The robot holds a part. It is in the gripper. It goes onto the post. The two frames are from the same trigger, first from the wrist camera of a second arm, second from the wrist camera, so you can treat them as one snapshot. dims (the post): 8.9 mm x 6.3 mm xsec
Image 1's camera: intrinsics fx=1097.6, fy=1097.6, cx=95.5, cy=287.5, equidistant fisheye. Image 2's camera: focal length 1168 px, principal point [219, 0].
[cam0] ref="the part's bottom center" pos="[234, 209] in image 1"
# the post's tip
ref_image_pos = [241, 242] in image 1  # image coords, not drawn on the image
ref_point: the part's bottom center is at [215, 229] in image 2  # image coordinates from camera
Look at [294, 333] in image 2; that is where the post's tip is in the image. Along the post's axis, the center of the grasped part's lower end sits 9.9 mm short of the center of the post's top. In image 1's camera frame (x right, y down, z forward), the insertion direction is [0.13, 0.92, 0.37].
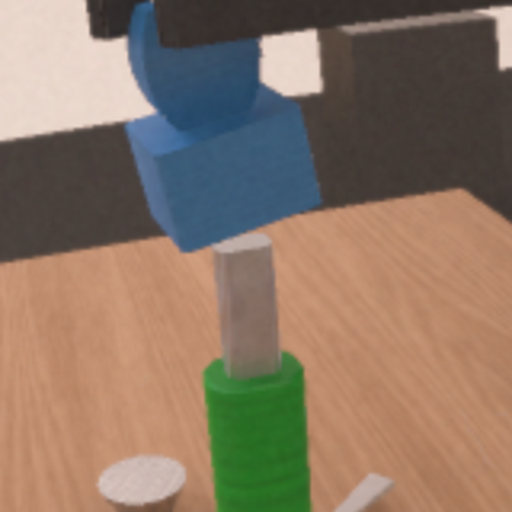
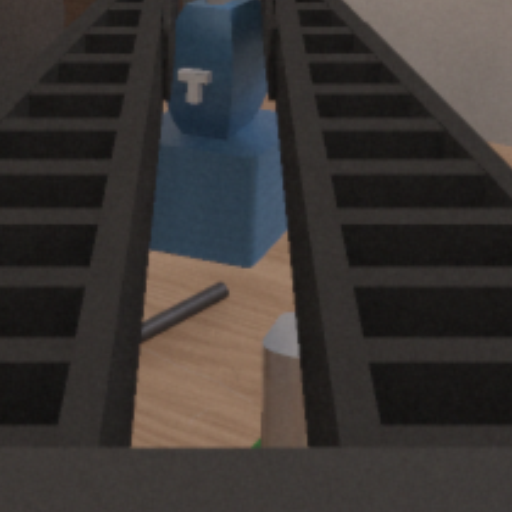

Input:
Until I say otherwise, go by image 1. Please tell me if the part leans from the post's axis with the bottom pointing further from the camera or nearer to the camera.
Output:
further
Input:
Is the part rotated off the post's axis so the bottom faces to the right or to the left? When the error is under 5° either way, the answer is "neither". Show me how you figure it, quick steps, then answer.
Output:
Bottom at [234, 209]
20 mm back along its center line: [198, 74]
If it were straight, that would be at [219, 67]
The difference has a component of 21.8 px to the left
At about 7.55 px/mm, that's 21.8 / 7.55 = 2.9 mm
Its tail end leans asin(2.9 / 20) = 8° that way, so its bottom points to the right
=> right
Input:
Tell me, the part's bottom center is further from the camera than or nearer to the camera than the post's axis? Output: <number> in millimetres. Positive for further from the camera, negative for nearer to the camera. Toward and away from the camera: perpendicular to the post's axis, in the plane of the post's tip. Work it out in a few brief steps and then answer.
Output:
Image 1: bottom at [234, 209], post at [241, 242]
Image 2: bottom at [215, 229], post at [294, 333]
Let g be the gap along the axis, d the offset away from image 1's camera, and s the offset to the right in image 1
s ≈ -0.6 mm
In image 1 it looks 4.7 mm out along the axis: 0.94 g + 0.35 d = 4.7
In image 2 it looks -10.7 mm across the axis (right is positive): 0.83 d - 0.56 s = -10.7
Solving: g = 10.0 mm, d = -13.3 mm
=> -13.3
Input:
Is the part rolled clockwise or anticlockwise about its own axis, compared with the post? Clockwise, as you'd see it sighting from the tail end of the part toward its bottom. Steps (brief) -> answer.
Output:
Across its bottom, its midline runs from [165, 234] to [300, 185]
Matched to the post, that would run from [164, 232] to [302, 187]
So it's rolled about 3° anticlockwise
=> anticlockwise
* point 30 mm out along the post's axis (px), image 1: [221, 49]
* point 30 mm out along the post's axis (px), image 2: [299, 121]
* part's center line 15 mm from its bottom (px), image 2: [218, 120]
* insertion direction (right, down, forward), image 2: [0.00, 0.94, 0.34]
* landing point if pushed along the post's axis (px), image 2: [215, 294]
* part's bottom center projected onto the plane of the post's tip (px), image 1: [240, 275]
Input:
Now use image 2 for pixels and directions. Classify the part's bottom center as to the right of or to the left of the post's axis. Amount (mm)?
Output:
10.3 mm left
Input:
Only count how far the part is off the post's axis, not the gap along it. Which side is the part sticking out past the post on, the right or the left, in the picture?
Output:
left
